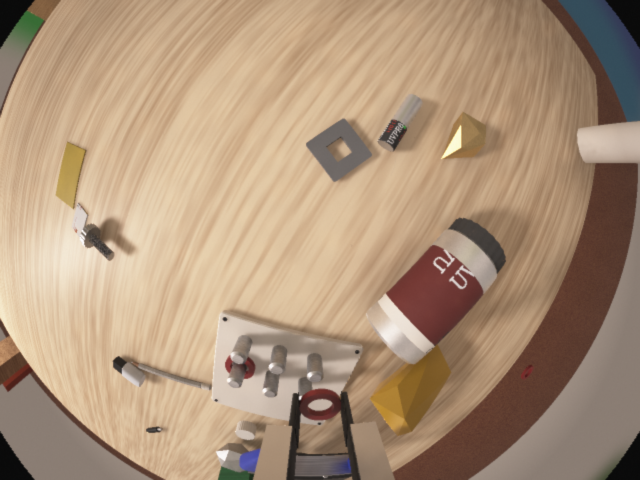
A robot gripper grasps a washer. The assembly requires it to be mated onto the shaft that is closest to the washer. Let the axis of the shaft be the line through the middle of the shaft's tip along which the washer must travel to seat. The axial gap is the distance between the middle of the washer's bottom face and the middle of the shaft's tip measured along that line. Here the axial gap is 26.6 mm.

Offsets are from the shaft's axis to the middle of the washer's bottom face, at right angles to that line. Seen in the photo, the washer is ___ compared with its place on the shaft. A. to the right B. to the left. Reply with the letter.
A
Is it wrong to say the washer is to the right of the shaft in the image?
No
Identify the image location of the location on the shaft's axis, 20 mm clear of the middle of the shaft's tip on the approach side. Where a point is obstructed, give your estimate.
(316, 396)
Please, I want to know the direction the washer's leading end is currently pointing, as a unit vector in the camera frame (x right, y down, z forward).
[-0.09, -0.08, 0.99]
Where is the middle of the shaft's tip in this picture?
(315, 378)
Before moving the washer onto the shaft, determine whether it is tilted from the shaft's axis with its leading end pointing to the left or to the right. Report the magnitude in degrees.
Left, 2 degrees
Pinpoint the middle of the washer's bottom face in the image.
(319, 402)
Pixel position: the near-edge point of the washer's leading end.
(318, 388)
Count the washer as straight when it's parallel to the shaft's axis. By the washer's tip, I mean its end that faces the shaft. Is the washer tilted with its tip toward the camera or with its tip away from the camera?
It's tilted 5° with its tip away from the camera.
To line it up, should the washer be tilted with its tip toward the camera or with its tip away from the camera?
Tilt it 5° with its tip toward the camera.
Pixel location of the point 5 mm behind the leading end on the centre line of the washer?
(320, 407)
